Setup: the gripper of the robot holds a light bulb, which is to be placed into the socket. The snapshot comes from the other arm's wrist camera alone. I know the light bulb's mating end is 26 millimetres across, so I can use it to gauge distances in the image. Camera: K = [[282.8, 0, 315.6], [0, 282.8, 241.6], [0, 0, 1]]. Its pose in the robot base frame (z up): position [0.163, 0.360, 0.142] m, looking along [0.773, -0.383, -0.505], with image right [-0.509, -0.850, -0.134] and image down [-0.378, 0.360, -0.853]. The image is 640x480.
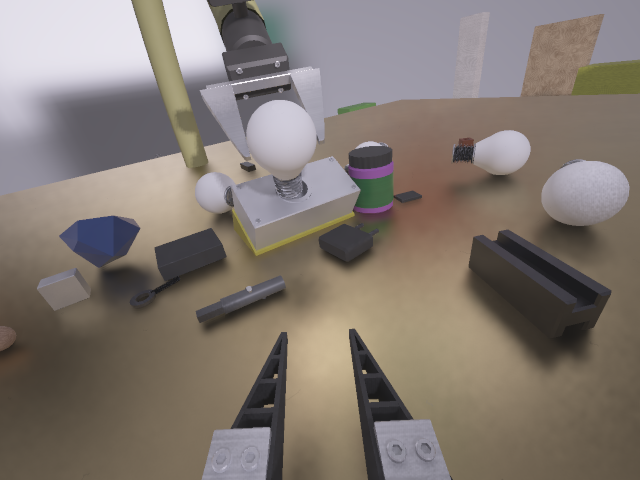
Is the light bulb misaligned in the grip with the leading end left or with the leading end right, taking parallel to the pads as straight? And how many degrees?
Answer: 0 degrees
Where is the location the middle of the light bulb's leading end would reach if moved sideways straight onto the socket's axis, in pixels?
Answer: (293, 186)
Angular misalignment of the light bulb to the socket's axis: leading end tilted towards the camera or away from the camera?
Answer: Away
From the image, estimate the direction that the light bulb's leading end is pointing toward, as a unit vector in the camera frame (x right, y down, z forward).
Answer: [0.02, 0.50, 0.86]
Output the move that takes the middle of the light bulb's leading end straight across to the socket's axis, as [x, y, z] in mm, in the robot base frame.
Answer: [1.0, -5.4, 0.6]
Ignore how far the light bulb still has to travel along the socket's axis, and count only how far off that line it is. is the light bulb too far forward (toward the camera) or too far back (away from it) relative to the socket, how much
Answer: too far forward, 3.9 mm
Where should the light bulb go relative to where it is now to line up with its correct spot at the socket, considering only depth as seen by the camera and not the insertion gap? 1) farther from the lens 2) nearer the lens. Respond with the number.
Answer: 1
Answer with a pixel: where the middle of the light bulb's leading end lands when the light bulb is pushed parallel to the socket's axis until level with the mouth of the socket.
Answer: (289, 190)
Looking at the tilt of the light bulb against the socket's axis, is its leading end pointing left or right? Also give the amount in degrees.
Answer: 9 degrees right
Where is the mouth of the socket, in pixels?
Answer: (293, 187)
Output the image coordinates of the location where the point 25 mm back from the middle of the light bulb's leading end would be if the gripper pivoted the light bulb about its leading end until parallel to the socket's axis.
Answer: (291, 168)
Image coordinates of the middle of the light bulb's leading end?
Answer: (289, 188)
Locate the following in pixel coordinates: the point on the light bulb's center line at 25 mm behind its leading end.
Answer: (286, 169)
